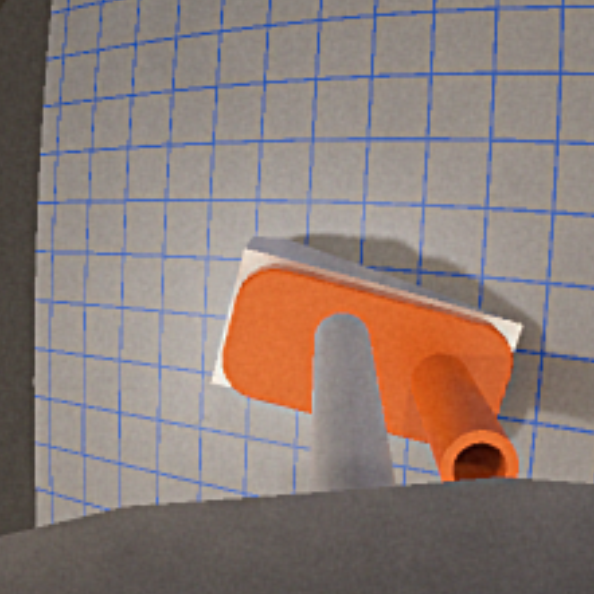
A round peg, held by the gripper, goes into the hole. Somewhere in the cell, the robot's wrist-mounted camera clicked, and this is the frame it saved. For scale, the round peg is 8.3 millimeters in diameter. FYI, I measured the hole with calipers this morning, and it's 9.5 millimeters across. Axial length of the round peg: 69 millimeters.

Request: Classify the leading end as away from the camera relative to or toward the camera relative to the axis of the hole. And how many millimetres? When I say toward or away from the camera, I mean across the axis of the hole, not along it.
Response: Toward, 32 mm
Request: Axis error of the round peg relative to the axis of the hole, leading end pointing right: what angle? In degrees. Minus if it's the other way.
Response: 1
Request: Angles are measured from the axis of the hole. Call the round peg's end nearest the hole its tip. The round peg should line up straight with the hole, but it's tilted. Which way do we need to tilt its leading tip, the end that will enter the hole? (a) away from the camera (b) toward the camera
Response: a
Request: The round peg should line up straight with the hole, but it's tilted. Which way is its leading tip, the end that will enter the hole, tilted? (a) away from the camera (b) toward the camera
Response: b
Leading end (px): (342, 339)
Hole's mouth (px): (479, 468)
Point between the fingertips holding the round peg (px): (354, 553)
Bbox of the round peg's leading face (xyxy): [314, 313, 369, 365]
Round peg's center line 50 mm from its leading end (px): (351, 480)
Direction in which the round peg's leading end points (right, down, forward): [0.00, -0.37, 0.93]
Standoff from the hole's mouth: 11 mm
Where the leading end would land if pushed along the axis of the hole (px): (340, 324)
